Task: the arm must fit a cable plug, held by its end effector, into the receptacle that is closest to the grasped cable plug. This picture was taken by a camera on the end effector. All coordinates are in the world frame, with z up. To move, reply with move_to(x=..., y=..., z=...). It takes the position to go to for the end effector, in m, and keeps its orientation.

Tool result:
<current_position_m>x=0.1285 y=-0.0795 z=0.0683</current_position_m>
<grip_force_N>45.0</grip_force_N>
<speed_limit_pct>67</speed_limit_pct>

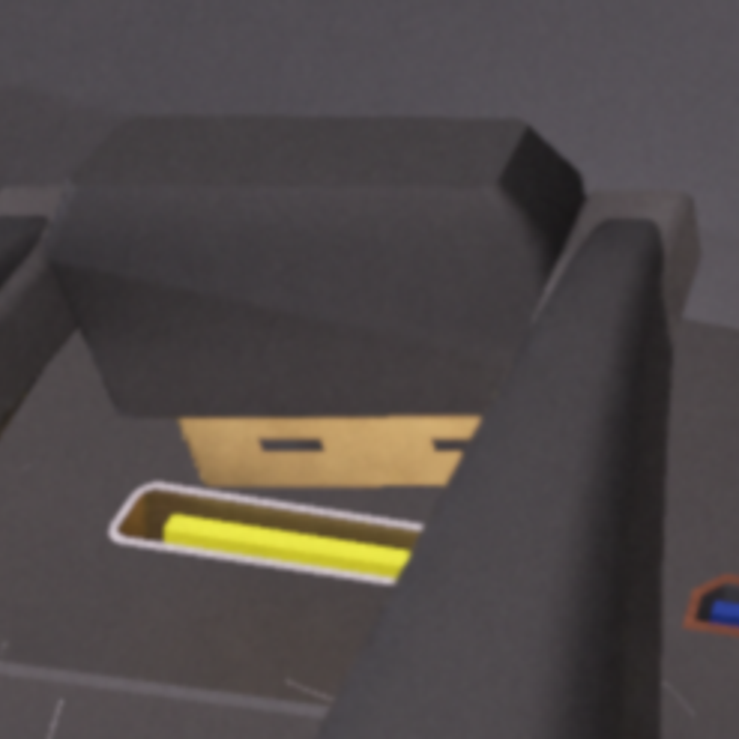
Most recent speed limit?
67%
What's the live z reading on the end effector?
0.0683
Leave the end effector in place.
move_to(x=0.1285, y=-0.0795, z=0.0683)
